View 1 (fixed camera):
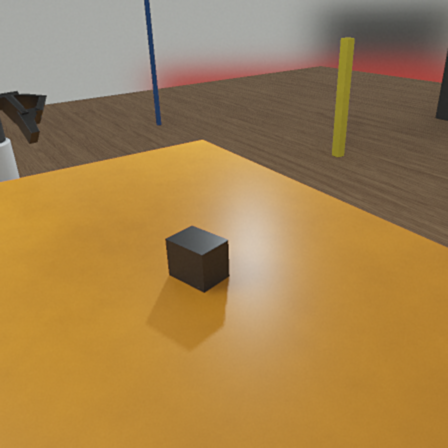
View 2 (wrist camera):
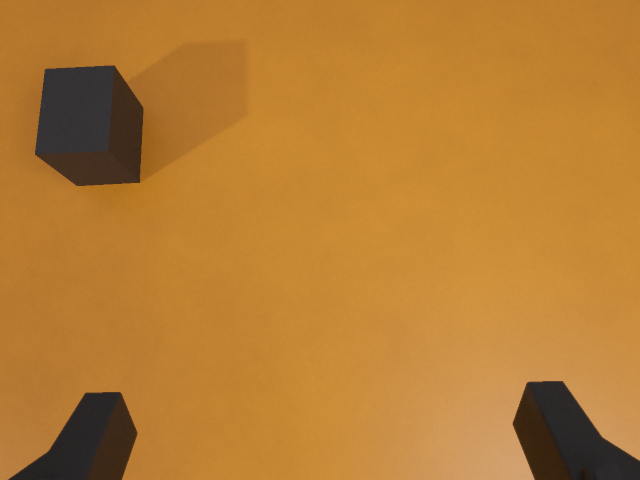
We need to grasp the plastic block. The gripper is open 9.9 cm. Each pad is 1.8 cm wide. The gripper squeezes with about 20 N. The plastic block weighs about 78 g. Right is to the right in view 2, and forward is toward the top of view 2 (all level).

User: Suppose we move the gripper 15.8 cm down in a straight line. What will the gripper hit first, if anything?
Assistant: The table
